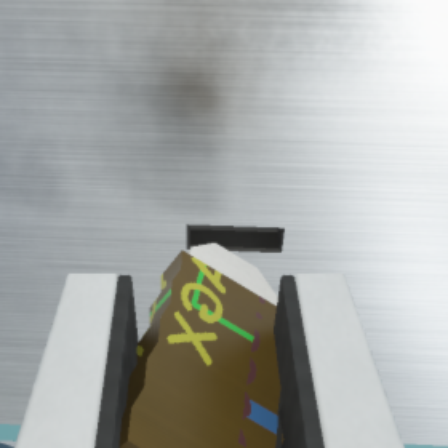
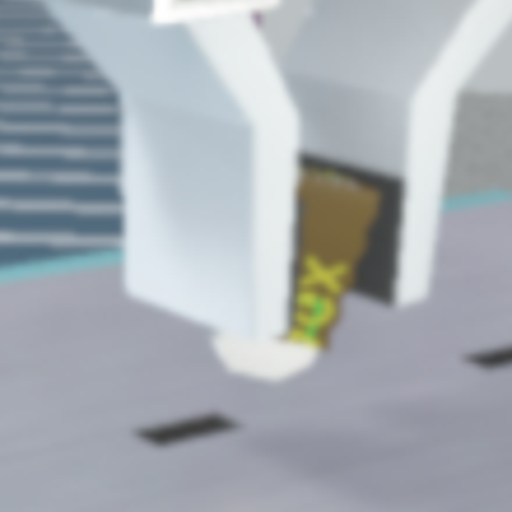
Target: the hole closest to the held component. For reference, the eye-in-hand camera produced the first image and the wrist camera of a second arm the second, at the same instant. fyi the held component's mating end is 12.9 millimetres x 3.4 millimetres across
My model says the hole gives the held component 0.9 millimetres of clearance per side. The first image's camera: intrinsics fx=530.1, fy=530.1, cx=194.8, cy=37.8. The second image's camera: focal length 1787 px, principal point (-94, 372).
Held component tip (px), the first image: (232, 259)
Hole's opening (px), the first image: (234, 238)
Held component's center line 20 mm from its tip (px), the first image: (201, 414)
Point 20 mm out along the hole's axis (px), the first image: (238, 368)
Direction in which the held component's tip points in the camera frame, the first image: [0.22, -0.42, 0.88]
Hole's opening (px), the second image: (188, 429)
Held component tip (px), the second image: (252, 373)
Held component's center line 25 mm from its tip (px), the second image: (312, 188)
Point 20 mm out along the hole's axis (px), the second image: (202, 287)
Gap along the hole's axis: 11.2 mm
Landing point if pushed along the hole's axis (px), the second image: (243, 453)
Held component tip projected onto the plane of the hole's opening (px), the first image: (231, 195)
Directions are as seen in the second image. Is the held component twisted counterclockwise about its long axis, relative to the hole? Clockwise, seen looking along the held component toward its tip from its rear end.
No
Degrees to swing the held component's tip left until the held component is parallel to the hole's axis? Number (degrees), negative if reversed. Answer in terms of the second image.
-11
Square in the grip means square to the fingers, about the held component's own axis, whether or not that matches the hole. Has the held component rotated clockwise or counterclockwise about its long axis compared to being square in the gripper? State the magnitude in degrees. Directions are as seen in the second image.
Clockwise, 29 deg
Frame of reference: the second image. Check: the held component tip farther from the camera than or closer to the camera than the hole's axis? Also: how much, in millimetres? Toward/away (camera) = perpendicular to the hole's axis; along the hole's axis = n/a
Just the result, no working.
Closer, 6.5 mm
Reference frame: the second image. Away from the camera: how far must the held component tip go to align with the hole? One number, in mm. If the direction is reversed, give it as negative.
6.5
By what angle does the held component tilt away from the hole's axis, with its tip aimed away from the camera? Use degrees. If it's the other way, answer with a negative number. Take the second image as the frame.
-4
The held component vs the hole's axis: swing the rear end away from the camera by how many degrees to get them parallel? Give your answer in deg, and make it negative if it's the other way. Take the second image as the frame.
-4
